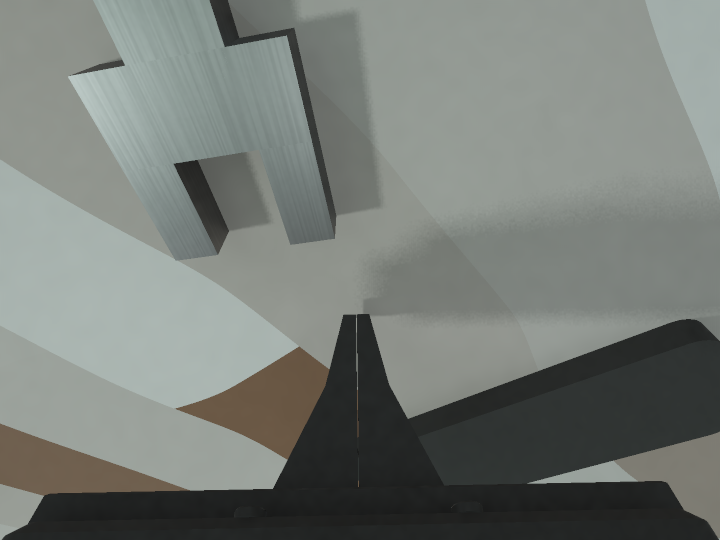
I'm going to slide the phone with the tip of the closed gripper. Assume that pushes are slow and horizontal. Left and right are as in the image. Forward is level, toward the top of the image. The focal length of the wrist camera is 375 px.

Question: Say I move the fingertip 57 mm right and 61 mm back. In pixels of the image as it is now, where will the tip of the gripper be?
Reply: [503, 428]

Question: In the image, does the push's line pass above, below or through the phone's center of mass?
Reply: Through it

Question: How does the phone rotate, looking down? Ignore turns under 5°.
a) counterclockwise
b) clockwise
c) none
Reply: c
